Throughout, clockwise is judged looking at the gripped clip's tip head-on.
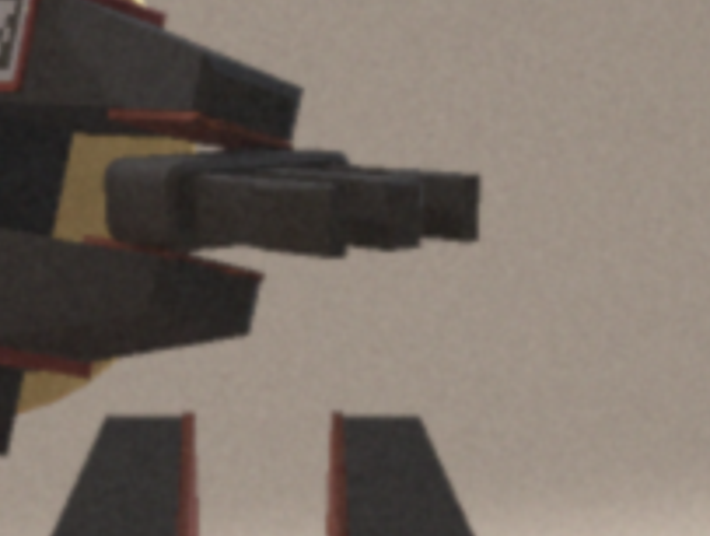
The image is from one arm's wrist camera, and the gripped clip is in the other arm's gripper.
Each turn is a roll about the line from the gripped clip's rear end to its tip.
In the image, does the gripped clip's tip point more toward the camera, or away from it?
toward

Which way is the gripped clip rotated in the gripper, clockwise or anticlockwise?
anticlockwise

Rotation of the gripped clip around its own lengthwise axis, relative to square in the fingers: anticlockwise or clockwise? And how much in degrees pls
17° anticlockwise
